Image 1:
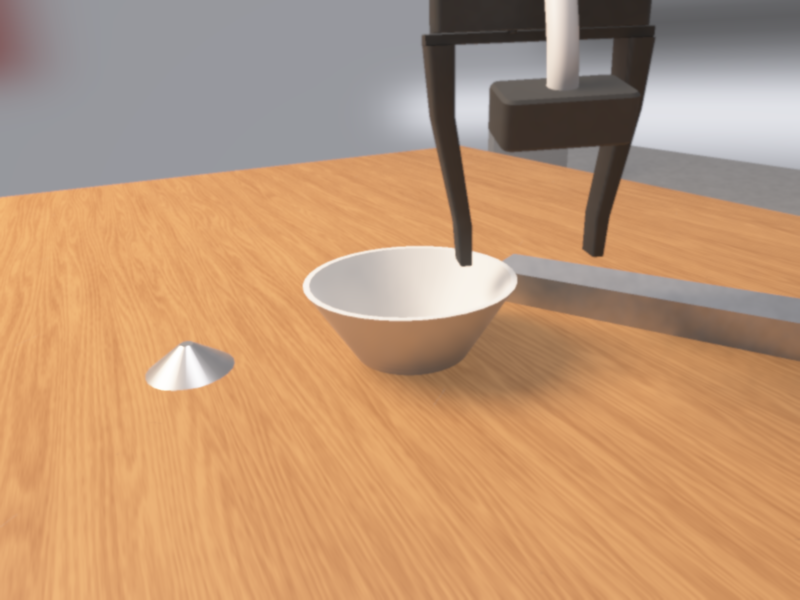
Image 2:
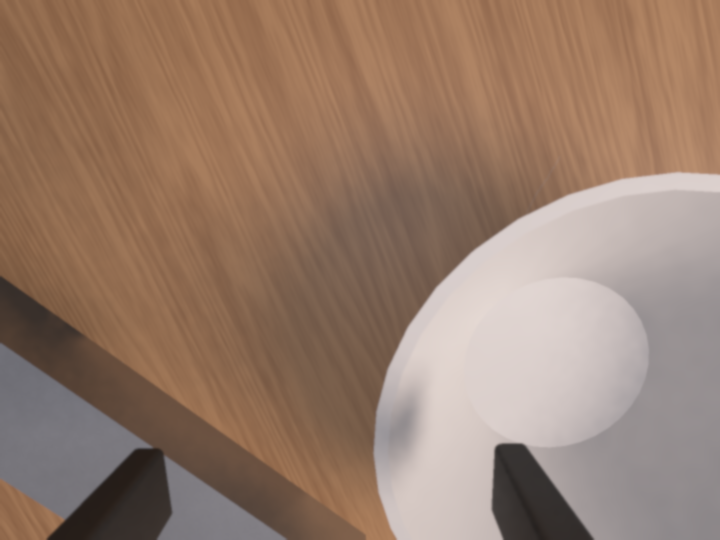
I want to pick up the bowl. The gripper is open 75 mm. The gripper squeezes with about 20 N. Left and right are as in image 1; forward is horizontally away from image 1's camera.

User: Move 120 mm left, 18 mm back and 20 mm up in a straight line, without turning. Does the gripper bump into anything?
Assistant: No
